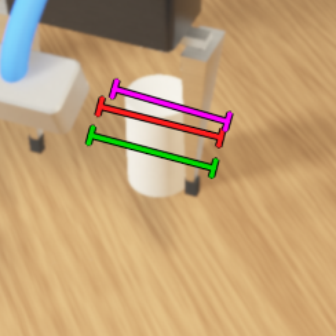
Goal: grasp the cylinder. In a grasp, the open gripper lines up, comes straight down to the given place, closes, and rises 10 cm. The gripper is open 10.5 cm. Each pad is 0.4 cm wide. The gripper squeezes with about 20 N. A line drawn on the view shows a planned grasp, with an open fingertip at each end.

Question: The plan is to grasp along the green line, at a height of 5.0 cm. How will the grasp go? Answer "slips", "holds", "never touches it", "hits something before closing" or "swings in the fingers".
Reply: slips
